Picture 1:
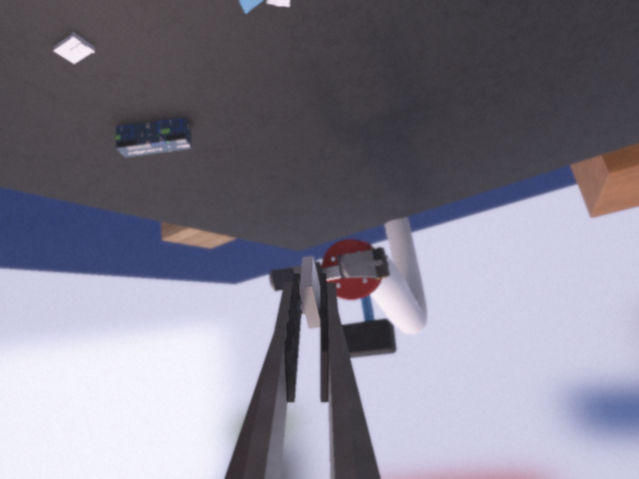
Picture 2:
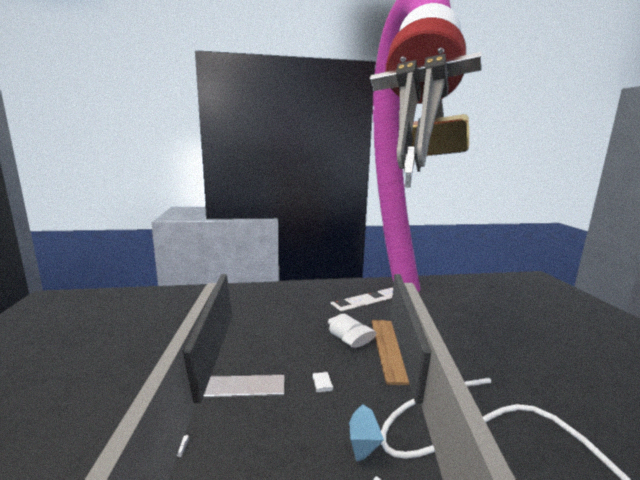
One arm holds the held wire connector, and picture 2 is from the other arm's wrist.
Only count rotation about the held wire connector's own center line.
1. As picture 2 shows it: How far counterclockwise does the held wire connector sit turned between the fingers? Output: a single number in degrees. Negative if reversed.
-11
